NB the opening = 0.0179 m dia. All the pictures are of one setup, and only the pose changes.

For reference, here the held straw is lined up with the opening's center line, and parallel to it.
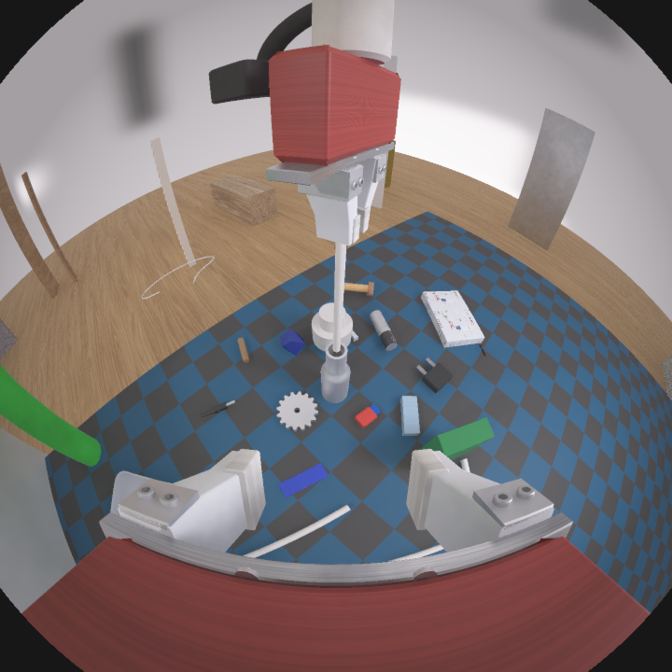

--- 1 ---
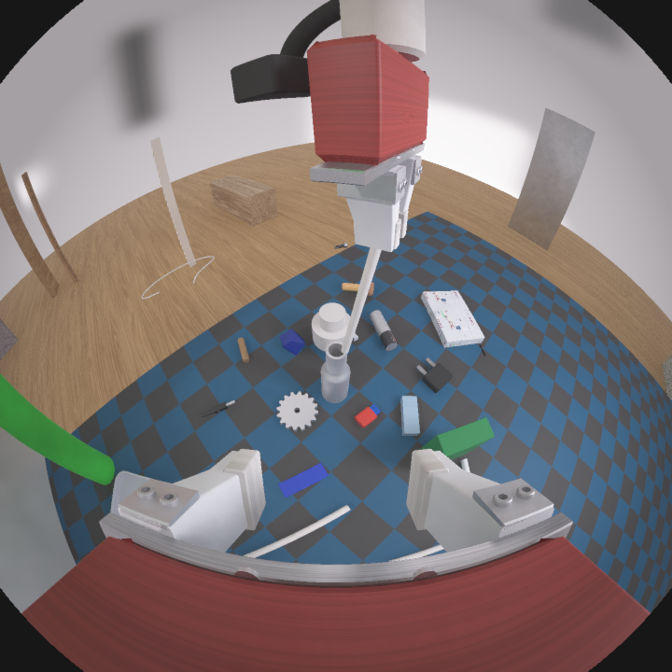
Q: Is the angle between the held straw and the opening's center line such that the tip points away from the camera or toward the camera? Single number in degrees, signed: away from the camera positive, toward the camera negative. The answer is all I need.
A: +2
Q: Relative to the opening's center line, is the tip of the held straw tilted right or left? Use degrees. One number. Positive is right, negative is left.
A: -7
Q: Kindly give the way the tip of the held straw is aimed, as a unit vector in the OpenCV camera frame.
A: [-0.14, 0.58, 0.81]
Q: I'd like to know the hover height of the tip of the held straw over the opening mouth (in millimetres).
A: 6.1 mm

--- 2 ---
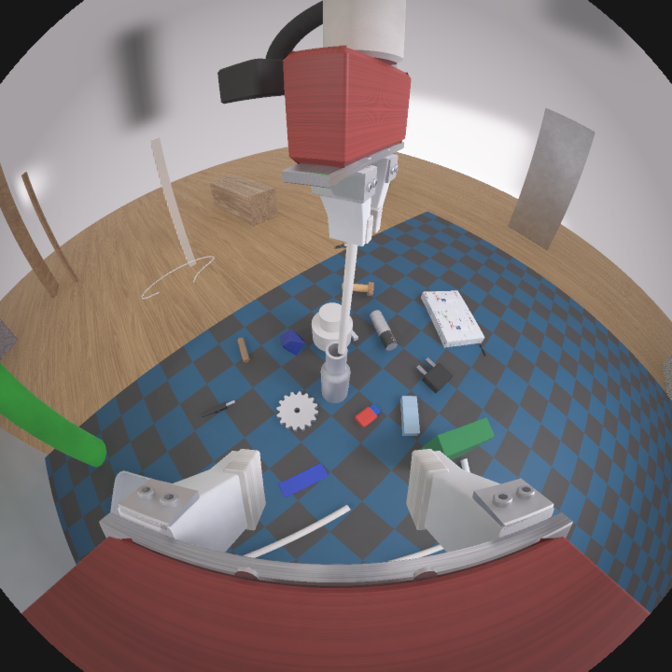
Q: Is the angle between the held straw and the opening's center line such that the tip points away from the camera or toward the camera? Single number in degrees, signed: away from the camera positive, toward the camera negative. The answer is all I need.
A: -1
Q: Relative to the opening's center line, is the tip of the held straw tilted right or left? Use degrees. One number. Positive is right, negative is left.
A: -1
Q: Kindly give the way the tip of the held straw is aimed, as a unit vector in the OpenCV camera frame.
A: [-0.05, 0.63, 0.77]
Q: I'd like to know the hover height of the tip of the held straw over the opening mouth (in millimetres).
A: 1.9 mm

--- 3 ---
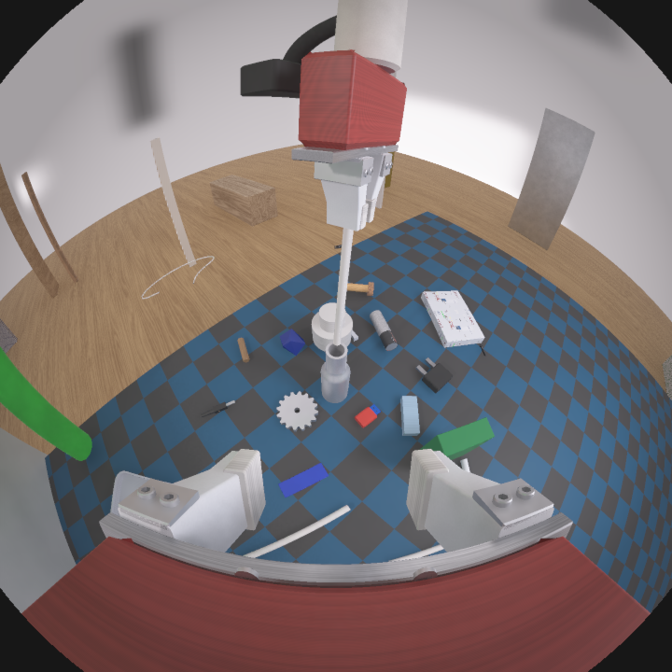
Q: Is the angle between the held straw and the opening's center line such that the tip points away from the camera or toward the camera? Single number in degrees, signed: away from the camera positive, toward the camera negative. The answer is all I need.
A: -4
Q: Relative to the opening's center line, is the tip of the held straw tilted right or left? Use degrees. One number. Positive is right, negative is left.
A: -2
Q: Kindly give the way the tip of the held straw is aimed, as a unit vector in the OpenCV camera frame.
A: [-0.06, 0.67, 0.74]
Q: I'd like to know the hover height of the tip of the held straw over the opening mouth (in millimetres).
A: 1.9 mm

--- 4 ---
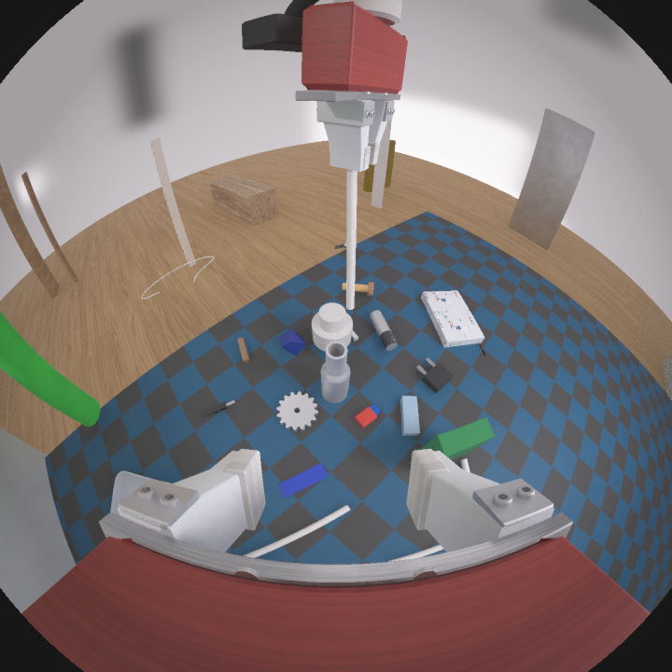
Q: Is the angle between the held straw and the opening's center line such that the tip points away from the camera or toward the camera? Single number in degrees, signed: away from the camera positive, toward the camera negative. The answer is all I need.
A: -7
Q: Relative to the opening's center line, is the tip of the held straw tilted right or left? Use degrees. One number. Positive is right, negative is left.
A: +3
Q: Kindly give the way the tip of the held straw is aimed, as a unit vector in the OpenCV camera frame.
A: [0.02, 0.72, 0.69]
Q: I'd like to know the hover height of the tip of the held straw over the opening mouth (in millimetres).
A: 41.4 mm

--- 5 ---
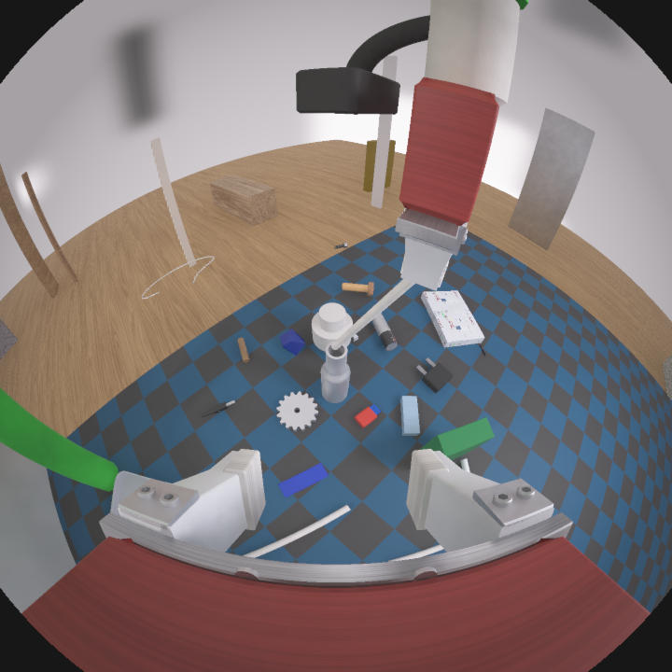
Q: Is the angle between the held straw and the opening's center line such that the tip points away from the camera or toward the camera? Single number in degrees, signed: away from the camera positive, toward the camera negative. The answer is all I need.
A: +12
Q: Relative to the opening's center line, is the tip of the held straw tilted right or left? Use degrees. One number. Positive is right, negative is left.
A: -24
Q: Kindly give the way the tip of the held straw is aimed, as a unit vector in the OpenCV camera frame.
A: [-0.42, 0.40, 0.81]
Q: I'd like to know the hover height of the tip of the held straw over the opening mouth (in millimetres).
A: 4.6 mm
